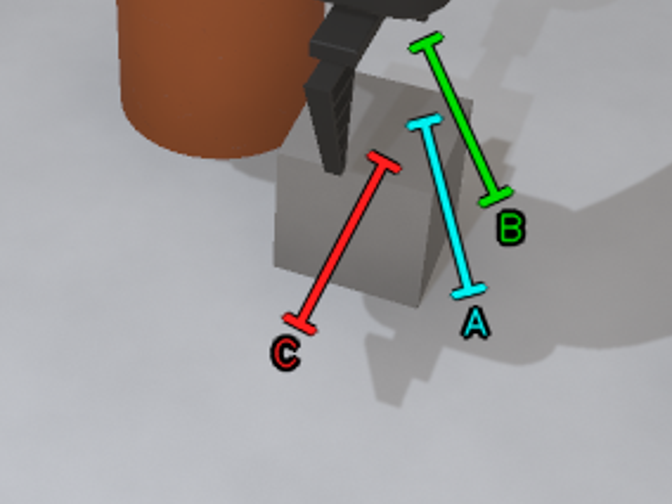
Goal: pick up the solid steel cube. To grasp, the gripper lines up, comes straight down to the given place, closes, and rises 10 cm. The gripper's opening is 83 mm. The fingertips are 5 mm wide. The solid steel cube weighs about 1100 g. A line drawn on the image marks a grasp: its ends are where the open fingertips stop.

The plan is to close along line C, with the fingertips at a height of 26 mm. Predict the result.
A finger hits the solid steel cube on the way in.
